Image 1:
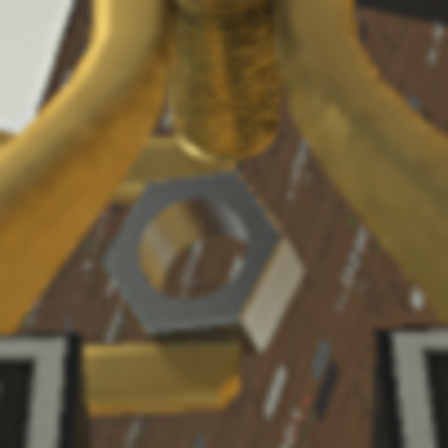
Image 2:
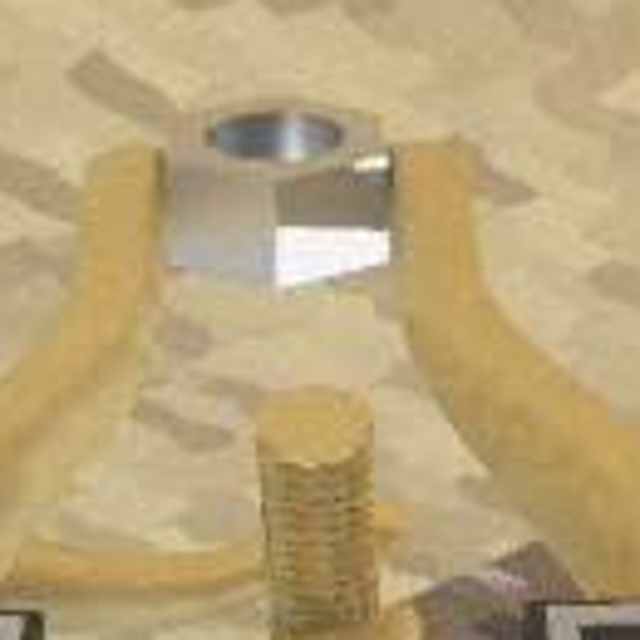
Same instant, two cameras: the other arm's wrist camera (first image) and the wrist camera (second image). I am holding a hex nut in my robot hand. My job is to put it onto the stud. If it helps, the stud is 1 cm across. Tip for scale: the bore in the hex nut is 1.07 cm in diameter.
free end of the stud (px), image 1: (225, 118)
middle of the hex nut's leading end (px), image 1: (192, 248)
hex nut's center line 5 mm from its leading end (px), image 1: (205, 269)
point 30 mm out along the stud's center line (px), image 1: (227, 273)
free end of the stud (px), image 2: (313, 420)
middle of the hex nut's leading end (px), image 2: (277, 241)
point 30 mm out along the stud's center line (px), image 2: (296, 112)
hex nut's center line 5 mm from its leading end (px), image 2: (276, 179)
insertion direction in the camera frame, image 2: [0.05, 0.81, 0.59]
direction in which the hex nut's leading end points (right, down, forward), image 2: [0.01, 0.92, 0.39]
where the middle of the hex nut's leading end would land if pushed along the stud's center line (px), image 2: (290, 448)
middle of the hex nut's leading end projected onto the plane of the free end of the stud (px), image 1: (187, 137)
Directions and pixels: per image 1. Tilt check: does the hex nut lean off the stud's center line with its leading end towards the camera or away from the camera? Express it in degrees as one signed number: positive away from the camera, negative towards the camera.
-2
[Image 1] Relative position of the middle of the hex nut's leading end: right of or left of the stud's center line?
left
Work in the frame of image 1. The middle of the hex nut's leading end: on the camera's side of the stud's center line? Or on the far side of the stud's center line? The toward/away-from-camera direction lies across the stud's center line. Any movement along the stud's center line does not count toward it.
camera's side
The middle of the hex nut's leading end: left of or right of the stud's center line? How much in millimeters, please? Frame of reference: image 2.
2.0 mm left
